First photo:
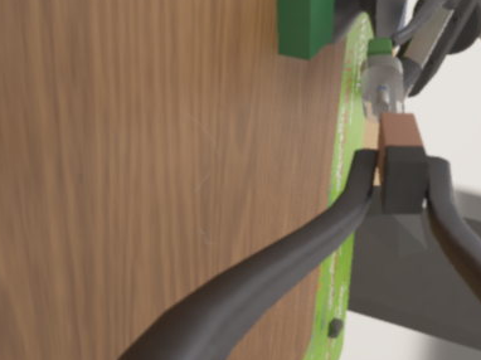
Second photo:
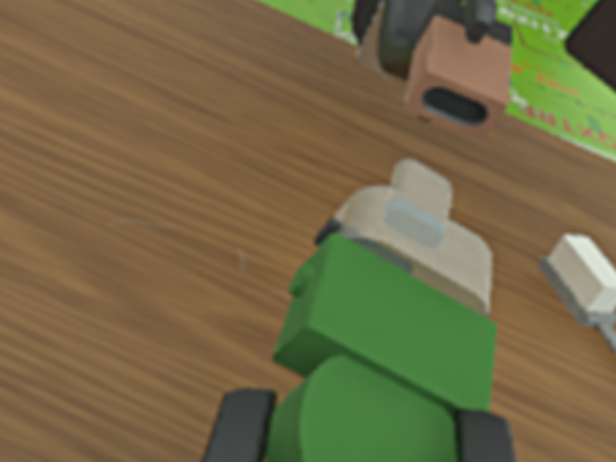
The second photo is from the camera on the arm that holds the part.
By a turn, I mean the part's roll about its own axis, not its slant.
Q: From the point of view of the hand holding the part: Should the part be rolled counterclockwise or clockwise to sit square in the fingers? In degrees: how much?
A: Counterclockwise, 28°

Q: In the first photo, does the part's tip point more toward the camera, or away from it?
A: Toward

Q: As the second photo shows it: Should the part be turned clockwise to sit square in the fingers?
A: No

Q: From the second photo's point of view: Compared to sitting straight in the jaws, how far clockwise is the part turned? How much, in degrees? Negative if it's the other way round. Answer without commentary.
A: 28

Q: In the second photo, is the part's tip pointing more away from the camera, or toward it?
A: Away
